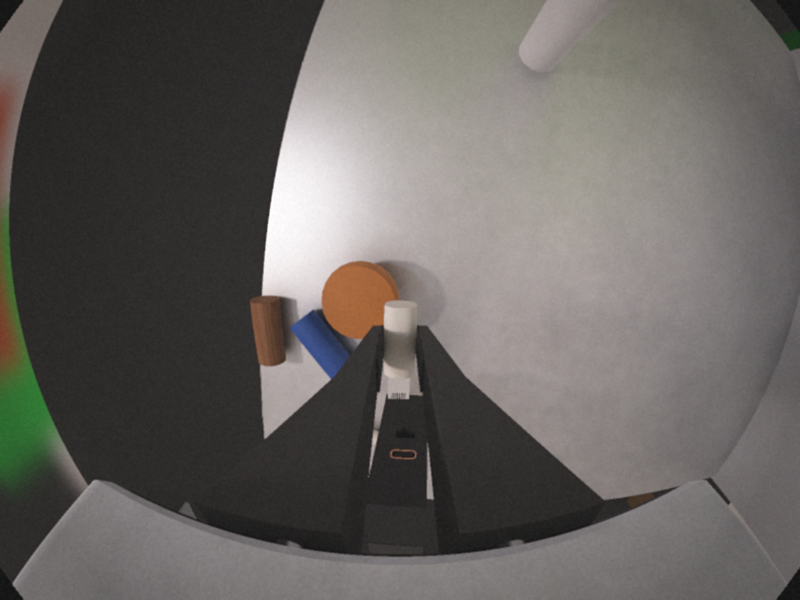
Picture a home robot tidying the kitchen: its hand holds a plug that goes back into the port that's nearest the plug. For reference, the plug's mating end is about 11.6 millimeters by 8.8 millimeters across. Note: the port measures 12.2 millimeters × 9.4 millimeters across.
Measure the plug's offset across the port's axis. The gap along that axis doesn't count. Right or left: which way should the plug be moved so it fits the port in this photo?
right
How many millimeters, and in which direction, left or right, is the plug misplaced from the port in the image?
4.1 mm, left
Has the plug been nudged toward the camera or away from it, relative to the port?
Toward it
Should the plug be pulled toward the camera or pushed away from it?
pushed
